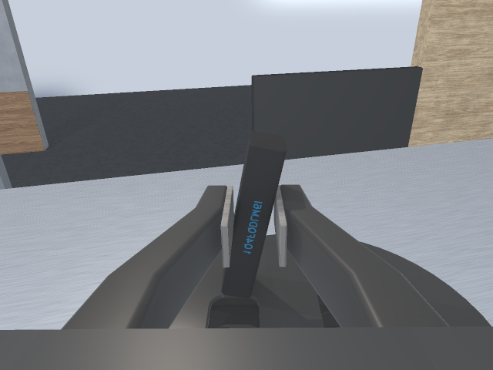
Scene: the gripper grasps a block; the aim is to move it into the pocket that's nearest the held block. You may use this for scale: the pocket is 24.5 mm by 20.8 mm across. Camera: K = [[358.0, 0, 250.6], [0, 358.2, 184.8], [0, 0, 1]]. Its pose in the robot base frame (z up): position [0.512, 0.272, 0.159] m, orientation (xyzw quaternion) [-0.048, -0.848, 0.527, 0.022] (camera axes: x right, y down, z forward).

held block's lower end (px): (236, 283)
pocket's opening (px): (234, 316)
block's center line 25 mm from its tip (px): (246, 238)
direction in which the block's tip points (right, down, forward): [-0.18, 0.88, 0.44]
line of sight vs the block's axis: 48°
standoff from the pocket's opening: 1.5 mm
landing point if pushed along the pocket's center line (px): (237, 285)
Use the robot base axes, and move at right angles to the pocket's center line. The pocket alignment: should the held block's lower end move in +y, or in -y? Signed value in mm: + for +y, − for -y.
+18.2
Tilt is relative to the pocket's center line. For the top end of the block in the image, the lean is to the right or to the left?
right
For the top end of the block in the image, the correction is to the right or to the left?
left
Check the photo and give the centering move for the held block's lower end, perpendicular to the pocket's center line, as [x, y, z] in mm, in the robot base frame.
[2.5, 18.2, 0.0]
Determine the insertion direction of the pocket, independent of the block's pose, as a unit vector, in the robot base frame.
[0.00, 0.00, -1.00]
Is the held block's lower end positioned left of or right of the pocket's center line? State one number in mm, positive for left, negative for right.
-1.9
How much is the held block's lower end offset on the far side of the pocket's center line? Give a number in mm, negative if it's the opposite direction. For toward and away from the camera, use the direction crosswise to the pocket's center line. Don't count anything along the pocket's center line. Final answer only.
+18.3
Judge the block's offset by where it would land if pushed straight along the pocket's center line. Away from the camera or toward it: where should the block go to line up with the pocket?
Toward it
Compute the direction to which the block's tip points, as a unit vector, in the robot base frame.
[0.19, -0.03, -0.98]
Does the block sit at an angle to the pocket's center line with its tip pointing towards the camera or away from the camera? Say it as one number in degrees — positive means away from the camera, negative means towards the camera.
+1
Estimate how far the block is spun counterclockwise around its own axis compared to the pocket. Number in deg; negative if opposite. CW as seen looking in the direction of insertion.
0
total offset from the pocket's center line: 18.4 mm
